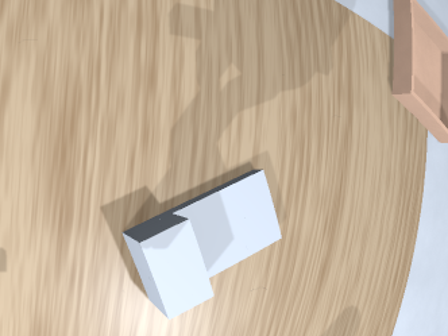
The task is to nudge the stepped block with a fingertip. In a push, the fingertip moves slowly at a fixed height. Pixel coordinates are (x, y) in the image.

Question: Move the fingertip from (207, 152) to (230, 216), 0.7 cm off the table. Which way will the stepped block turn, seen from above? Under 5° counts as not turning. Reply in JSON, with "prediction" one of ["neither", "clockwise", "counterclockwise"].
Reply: {"prediction": "clockwise"}
